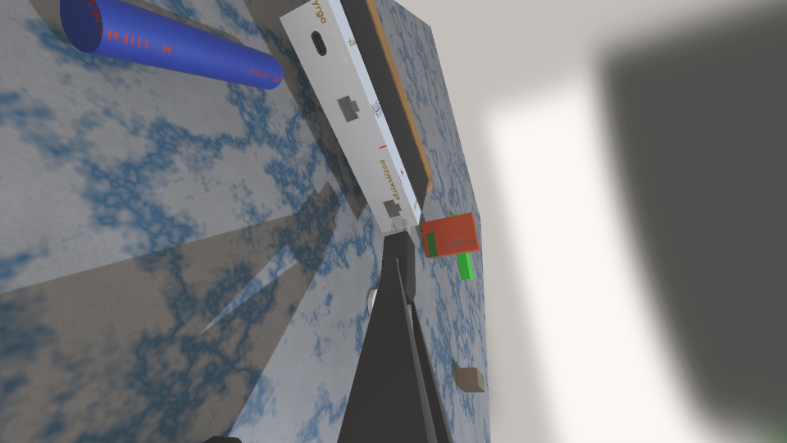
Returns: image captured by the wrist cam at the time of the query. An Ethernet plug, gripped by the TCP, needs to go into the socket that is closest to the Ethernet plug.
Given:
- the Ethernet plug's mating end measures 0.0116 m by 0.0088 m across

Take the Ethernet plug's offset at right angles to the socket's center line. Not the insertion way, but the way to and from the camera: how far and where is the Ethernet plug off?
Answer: 2 mm too far from the camera

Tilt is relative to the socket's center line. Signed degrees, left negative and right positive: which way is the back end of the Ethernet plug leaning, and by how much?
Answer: +10°

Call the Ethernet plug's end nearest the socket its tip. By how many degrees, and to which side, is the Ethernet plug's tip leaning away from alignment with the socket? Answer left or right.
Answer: 10 degrees, left

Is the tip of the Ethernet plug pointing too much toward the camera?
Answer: Yes

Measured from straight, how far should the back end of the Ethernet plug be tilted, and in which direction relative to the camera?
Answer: 4°, toward the camera
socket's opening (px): [391, 208]
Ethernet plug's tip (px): [400, 223]
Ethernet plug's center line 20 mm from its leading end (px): [399, 247]
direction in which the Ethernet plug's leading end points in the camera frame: [0.04, -0.65, 0.75]
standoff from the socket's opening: 10 mm
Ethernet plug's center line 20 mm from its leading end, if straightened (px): [394, 244]
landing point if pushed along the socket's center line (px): [402, 215]
